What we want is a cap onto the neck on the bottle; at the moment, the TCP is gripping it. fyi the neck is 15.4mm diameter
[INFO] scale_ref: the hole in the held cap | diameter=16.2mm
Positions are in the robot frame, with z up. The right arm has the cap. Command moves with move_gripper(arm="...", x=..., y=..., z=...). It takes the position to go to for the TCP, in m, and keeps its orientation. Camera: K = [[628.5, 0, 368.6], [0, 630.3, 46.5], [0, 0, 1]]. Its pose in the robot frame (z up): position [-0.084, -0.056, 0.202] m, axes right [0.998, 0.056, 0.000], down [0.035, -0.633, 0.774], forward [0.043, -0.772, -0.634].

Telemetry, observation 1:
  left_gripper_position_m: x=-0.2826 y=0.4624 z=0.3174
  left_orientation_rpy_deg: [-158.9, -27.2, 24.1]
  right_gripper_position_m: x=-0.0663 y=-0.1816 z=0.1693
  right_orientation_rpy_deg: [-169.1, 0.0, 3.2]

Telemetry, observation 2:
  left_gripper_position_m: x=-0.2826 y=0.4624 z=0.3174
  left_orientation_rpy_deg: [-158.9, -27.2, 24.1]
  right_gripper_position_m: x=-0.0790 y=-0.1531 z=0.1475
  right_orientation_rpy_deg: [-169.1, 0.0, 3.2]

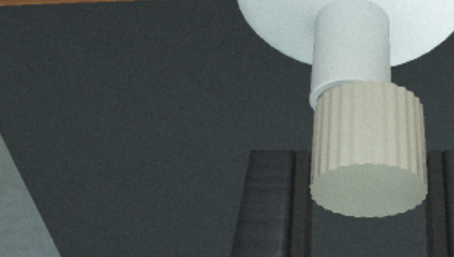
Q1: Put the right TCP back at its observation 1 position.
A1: move_gripper(arm="right", x=-0.0663, y=-0.1816, z=0.1693)
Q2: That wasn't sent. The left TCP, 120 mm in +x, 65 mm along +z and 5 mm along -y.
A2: move_gripper(arm="left", x=-0.1626, y=0.4574, z=0.3824)
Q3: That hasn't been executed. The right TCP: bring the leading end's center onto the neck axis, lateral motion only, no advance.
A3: move_gripper(arm="right", x=-0.0824, y=-0.1533, z=0.1475)
